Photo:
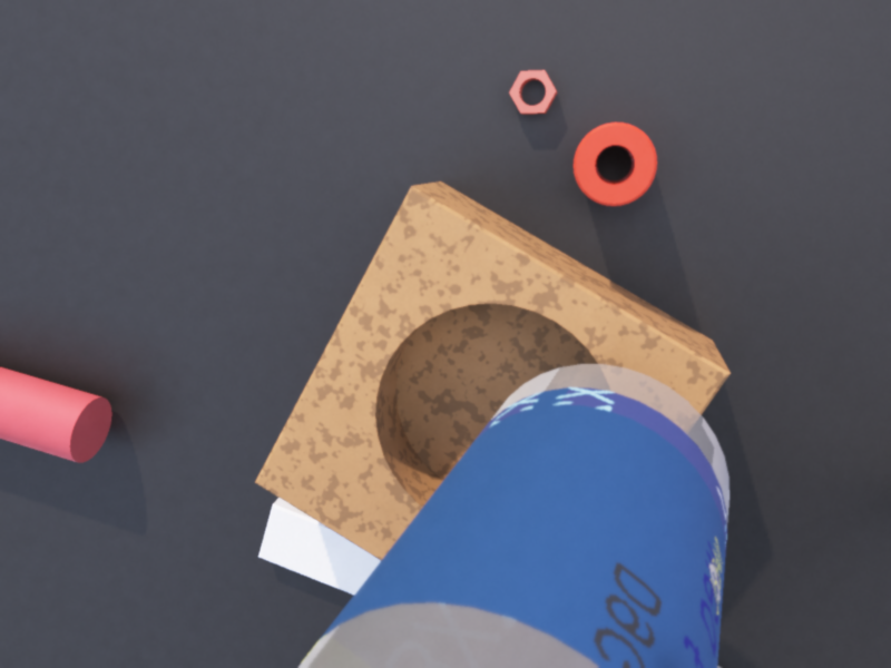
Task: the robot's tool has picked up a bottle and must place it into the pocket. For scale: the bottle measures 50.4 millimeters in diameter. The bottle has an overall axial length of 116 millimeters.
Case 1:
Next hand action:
Tilt the bottle's tail end 8° right and 7° toward the camera, pivoting on its leading end. Shift the bottle 25.3 mm left and 1.6 mm toward the camera. Then push it straight in.
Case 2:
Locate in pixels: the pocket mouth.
(492,422)
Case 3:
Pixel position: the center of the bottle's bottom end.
(601,475)
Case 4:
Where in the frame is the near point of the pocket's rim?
(516,306)
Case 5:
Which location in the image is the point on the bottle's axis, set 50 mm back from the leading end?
(544,620)
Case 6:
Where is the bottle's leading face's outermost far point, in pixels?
(580,567)
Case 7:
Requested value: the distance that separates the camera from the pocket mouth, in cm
18.5 cm
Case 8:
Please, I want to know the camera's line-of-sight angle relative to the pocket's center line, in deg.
20°
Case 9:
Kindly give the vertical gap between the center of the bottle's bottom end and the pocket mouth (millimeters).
11.8 mm
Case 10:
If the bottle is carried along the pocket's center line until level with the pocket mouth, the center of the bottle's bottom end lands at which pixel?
(602,455)
